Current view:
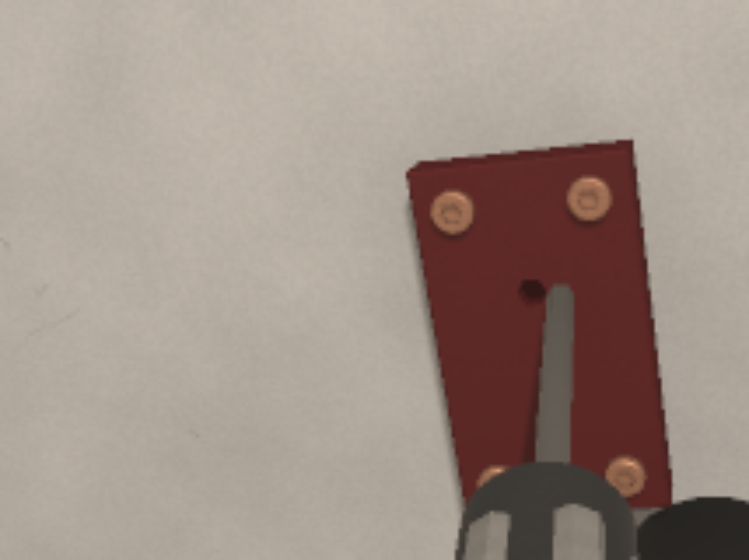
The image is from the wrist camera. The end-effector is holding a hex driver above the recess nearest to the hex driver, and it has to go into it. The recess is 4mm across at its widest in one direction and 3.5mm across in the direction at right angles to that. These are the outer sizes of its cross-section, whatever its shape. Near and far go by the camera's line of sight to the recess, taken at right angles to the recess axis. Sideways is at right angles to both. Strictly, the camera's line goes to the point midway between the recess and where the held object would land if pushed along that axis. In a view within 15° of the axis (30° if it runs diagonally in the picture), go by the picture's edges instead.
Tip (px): (560, 294)
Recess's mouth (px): (532, 292)
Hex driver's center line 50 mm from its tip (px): (548, 536)
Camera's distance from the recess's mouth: 15.5 cm
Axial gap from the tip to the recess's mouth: 0.4 mm
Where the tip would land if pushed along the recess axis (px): (561, 293)

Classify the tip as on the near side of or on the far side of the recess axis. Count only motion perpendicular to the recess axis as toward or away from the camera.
Near side

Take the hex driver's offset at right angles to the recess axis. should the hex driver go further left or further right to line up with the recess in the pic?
further left

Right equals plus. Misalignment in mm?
3.4 mm

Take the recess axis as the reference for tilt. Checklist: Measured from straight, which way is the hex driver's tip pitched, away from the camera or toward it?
The tip is pitched 5° toward the camera.

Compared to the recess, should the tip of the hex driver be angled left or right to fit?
Right.

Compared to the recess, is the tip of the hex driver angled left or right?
Left.

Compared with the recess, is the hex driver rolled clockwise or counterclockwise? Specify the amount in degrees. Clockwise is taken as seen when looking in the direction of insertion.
Hard to tell from this view: somewhere between 35° clockwise and 2° clockwise. A closer look or another angle would help.
